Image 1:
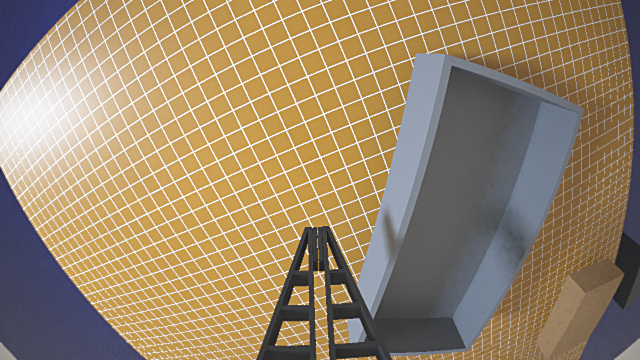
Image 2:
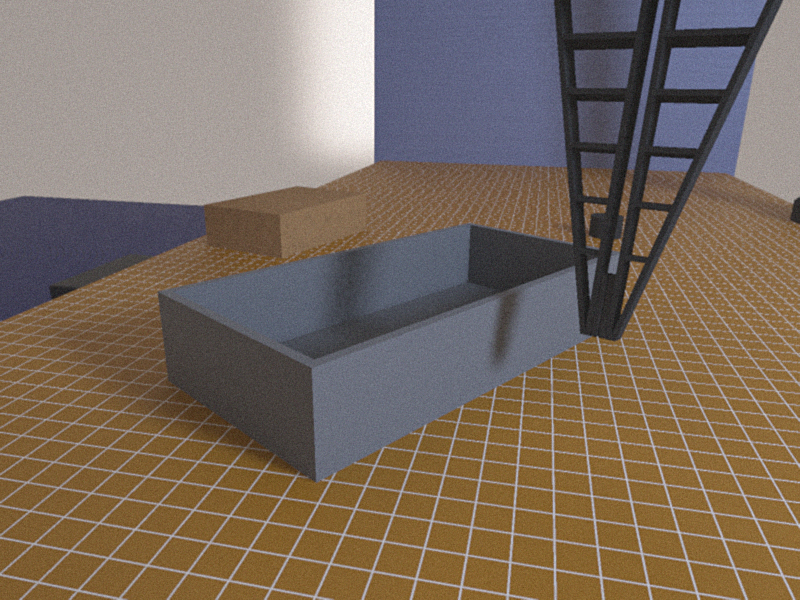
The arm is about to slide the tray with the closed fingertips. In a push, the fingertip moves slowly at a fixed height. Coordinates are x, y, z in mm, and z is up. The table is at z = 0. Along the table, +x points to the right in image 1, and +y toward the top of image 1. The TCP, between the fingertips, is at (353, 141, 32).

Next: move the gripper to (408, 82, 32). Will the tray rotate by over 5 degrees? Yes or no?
Yes

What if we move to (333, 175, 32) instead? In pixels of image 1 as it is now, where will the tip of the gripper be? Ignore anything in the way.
(271, 169)

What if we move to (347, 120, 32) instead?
(306, 265)

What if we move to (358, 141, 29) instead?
(326, 228)

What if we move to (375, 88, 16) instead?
(352, 288)
